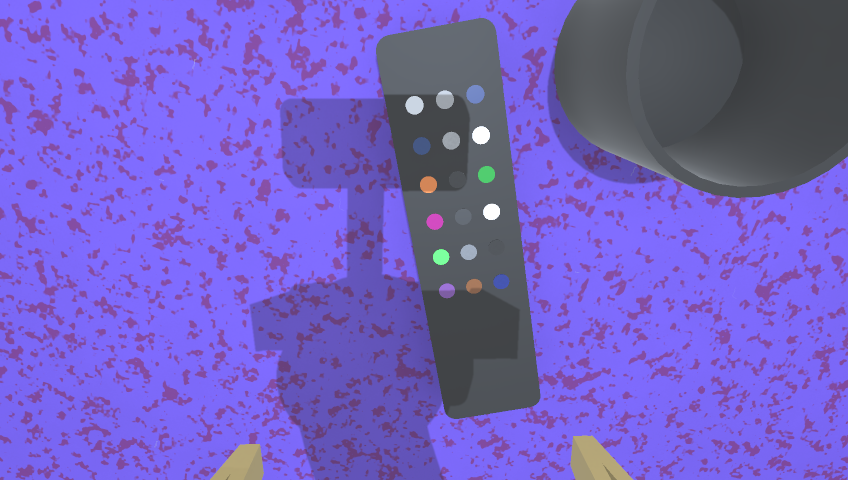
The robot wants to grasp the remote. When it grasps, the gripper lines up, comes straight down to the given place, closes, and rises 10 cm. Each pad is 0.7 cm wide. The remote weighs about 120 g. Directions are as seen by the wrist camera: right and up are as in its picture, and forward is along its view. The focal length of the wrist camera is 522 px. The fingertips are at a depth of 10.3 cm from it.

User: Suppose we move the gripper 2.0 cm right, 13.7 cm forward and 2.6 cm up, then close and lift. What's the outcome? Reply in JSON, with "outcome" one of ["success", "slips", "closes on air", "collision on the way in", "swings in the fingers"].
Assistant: {"outcome": "success"}
